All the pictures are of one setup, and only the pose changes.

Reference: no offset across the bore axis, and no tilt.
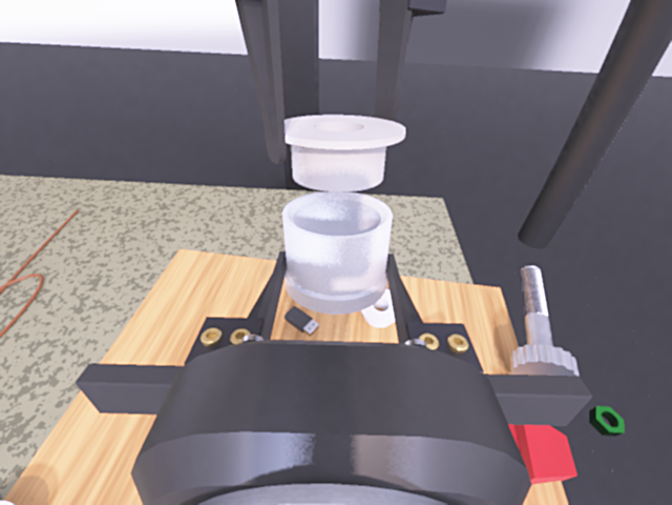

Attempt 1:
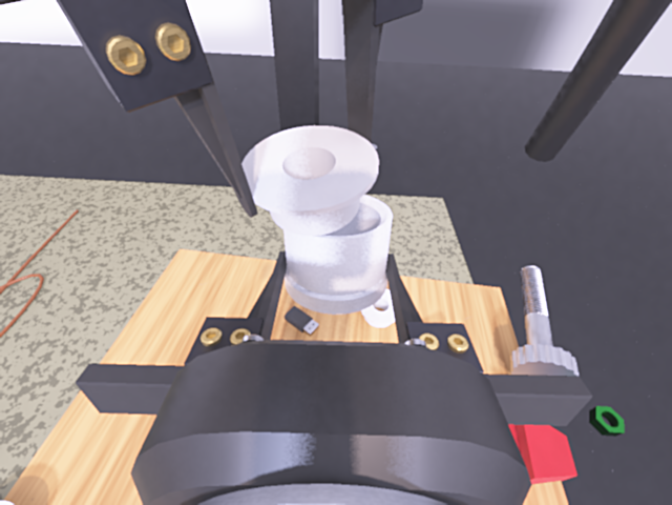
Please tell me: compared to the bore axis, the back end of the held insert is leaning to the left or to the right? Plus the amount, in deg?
4.6° left
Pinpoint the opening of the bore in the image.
(337, 211)
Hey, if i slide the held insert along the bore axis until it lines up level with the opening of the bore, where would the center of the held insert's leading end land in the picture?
(315, 218)
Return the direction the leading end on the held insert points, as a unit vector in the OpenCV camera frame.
[0.06, 0.62, 0.78]

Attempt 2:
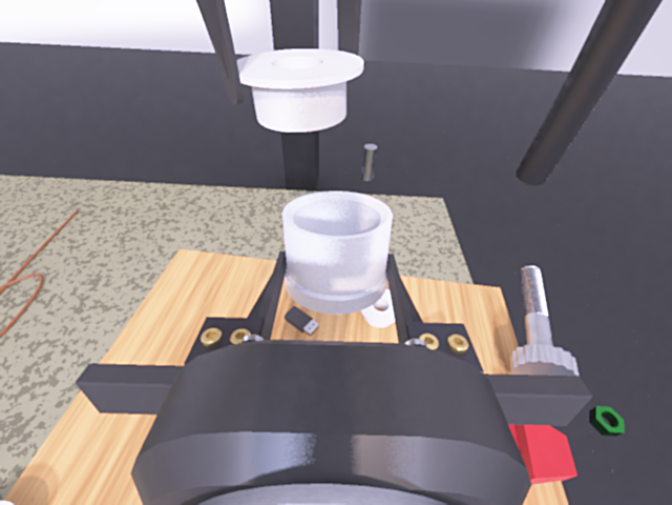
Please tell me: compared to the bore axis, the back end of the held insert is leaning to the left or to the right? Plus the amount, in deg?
2.3° left
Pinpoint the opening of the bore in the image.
(337, 211)
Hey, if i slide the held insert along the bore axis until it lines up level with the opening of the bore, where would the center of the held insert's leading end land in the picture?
(305, 197)
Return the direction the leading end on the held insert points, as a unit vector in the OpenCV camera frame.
[0.02, 0.73, 0.68]

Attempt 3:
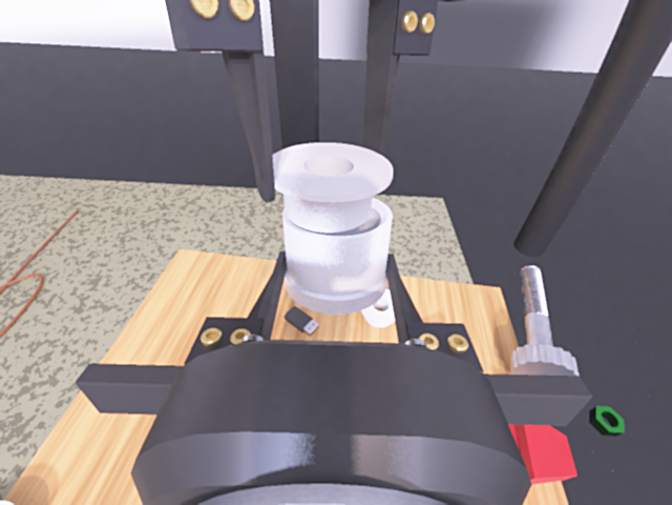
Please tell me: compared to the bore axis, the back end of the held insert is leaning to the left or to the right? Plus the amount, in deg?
0.9° right
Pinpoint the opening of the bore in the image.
(337, 211)
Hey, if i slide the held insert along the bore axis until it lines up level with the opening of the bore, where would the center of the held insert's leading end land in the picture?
(328, 214)
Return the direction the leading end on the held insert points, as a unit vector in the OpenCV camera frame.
[-0.03, 0.78, 0.63]

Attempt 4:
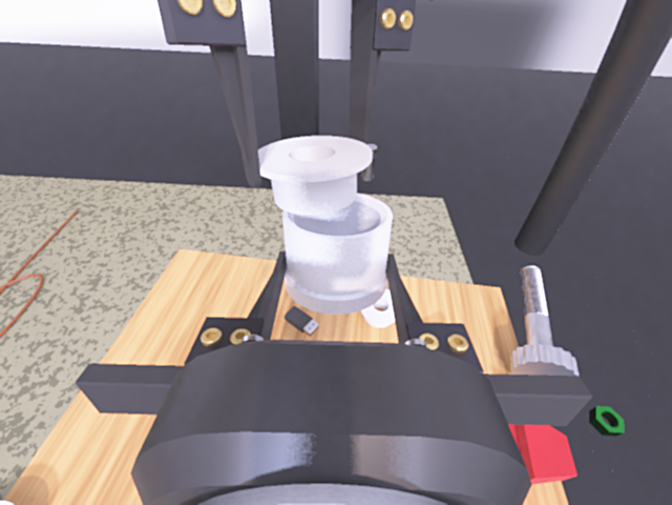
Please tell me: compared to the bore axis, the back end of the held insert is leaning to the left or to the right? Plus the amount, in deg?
3.0° left
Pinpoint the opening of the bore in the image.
(337, 211)
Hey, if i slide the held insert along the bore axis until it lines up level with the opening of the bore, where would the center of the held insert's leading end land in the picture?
(315, 204)
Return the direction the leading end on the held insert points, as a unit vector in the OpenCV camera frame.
[0.04, 0.81, 0.58]

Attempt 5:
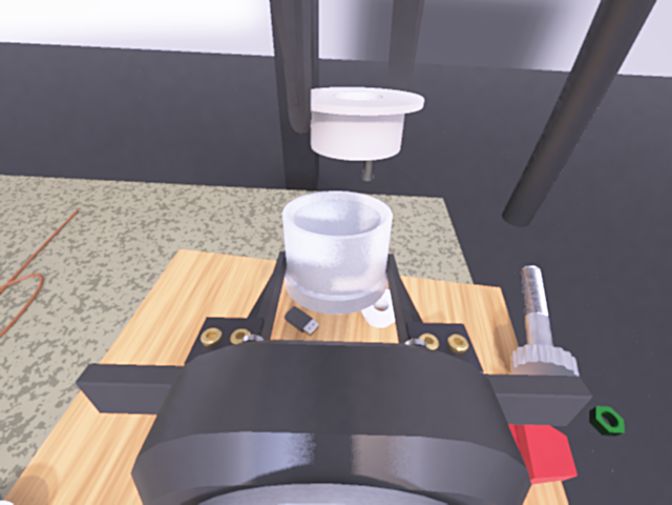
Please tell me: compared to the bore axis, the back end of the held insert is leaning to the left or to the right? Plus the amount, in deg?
0.2° right
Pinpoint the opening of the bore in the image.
(337, 211)
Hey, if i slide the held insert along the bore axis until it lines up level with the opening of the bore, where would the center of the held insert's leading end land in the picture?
(352, 203)
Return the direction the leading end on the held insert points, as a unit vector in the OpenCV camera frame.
[-0.02, 0.83, 0.56]

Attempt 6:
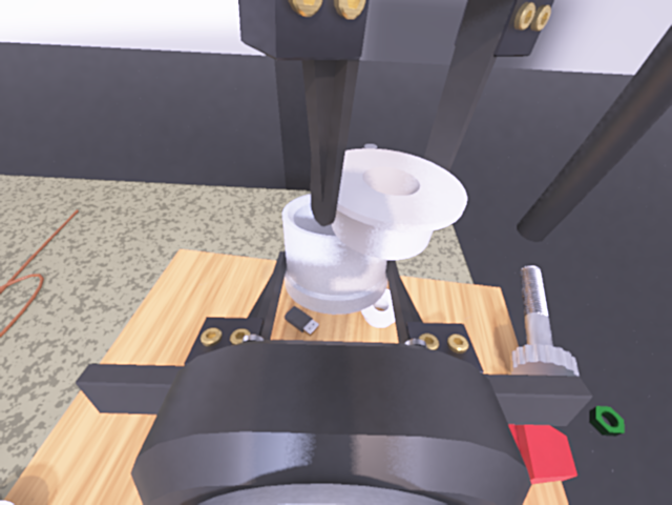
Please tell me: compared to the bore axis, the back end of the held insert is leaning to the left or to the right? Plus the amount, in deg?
5.9° right
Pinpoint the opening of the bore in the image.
(337, 211)
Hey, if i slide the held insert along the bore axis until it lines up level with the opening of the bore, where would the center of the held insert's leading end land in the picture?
(379, 236)
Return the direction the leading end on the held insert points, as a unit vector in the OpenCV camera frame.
[-0.11, 0.75, 0.66]

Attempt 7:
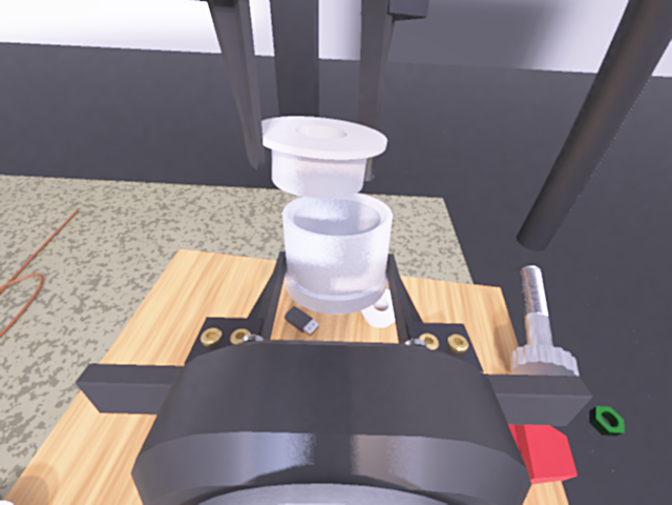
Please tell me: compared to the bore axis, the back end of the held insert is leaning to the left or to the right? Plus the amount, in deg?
4.8° right
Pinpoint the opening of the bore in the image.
(337, 211)
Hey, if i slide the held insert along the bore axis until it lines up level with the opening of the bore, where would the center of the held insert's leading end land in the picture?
(318, 212)
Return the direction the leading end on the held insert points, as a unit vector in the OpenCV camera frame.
[-0.10, 0.82, 0.56]
